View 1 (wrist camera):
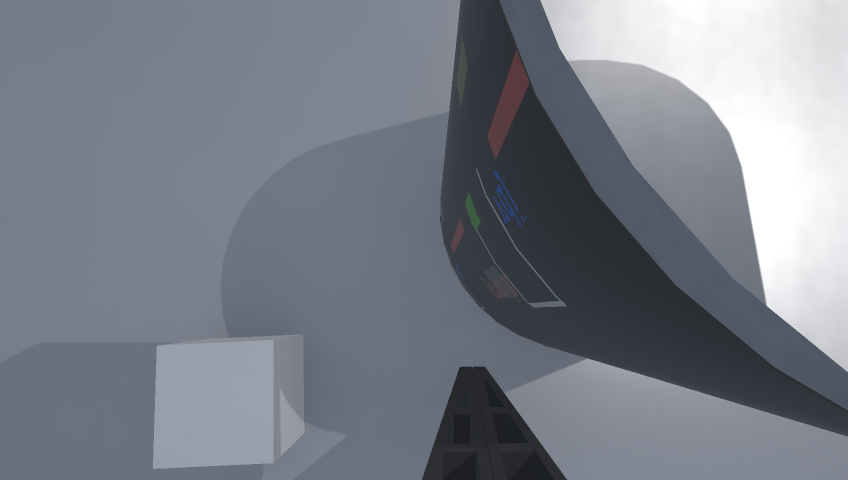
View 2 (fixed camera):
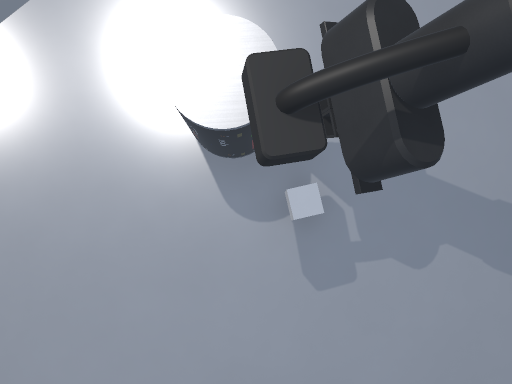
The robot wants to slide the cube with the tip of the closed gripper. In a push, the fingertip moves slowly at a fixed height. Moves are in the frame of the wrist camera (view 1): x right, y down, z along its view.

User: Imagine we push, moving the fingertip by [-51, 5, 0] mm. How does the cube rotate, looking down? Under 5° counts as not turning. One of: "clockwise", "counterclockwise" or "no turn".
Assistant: clockwise

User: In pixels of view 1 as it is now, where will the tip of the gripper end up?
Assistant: [255, 408]

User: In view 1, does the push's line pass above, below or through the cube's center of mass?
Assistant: Below it
